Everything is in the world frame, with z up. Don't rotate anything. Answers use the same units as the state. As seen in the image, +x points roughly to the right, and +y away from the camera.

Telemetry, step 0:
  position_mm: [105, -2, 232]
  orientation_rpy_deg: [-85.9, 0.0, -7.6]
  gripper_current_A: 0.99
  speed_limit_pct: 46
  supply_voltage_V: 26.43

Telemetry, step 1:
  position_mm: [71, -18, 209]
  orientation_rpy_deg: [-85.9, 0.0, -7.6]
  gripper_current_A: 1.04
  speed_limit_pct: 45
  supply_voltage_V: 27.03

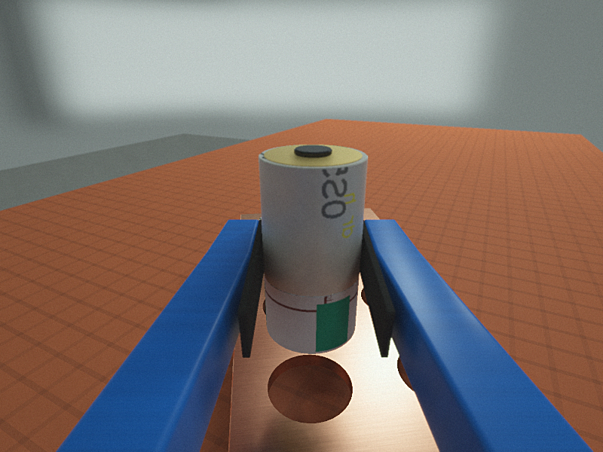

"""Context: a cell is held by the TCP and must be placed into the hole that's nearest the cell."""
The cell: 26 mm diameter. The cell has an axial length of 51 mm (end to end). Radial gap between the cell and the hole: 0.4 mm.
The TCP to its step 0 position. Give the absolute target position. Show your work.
Now at [71, -18, 209]
Move by [34, 16, 23]
x: 71 + 34 = 105
y: -18 + 16 = -2
z: 209 + 23 = 232
So: [105, -2, 232]
